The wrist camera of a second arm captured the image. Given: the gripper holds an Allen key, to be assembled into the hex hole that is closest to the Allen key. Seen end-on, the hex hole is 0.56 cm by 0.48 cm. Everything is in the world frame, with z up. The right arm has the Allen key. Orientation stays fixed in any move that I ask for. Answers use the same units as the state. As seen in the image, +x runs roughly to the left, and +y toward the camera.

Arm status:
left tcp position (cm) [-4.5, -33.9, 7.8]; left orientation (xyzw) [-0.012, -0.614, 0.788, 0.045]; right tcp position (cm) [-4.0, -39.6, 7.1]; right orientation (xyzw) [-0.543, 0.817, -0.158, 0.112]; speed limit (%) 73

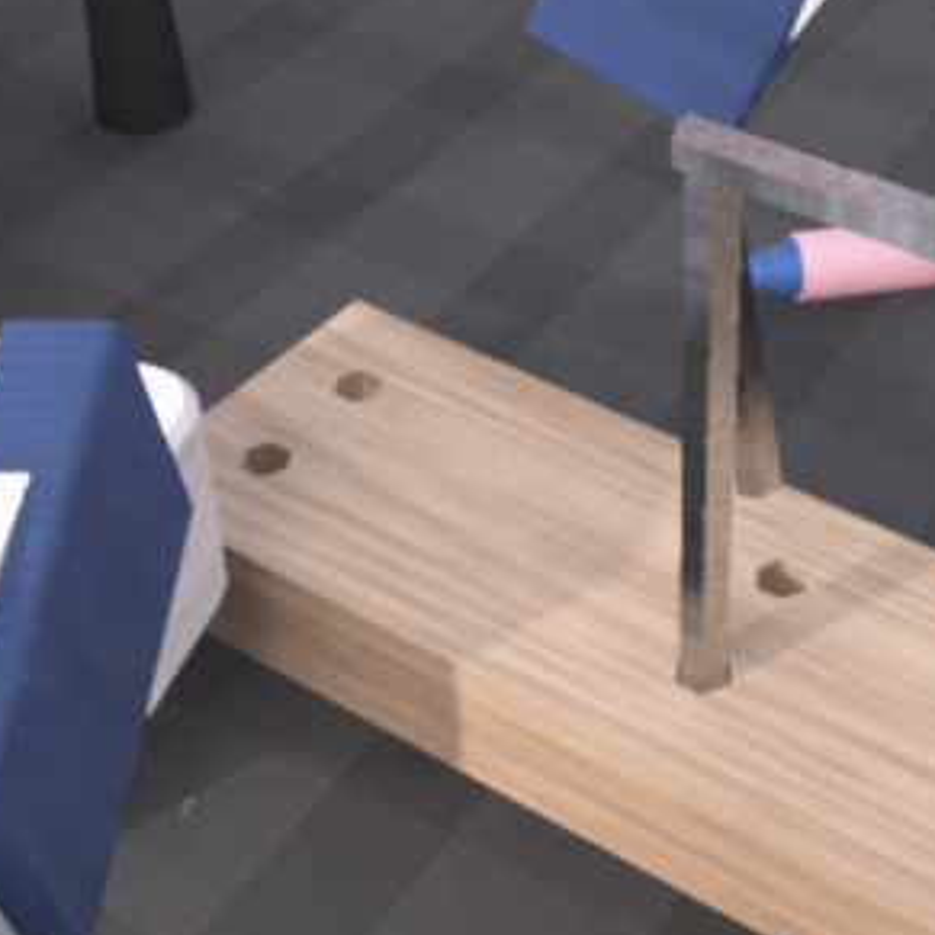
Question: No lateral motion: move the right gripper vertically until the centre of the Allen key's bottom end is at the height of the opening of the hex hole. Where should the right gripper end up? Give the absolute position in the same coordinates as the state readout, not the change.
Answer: [-4.0, -39.6, 6.0]
